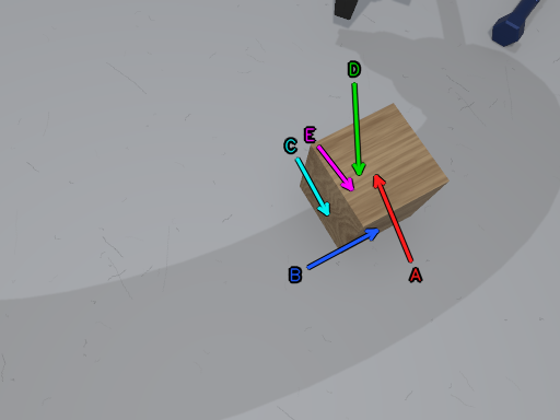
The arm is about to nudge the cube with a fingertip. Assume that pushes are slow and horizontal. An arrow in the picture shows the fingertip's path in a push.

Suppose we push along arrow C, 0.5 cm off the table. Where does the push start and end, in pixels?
From [297, 159] to [327, 213]

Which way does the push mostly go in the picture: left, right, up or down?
down

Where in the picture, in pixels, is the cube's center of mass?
[365, 183]

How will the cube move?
It slides, and turns counterclockwise by about 45° (seen from above).
